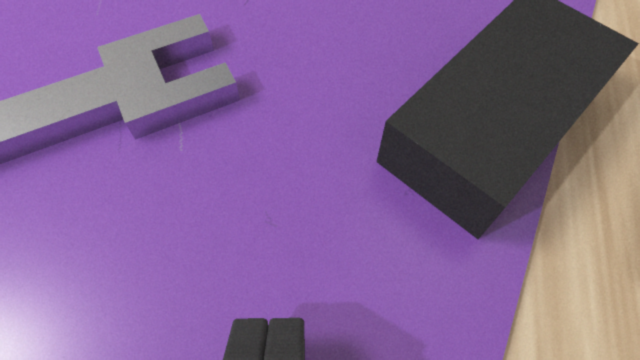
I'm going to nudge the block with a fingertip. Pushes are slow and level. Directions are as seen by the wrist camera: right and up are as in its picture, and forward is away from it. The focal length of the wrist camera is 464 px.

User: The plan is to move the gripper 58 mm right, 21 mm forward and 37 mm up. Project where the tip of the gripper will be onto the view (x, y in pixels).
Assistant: (493, 176)

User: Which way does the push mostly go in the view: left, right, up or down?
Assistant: right

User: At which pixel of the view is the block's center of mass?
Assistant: (505, 103)

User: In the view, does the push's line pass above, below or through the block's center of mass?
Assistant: Below it

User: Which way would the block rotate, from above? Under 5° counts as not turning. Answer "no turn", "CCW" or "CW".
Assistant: CCW
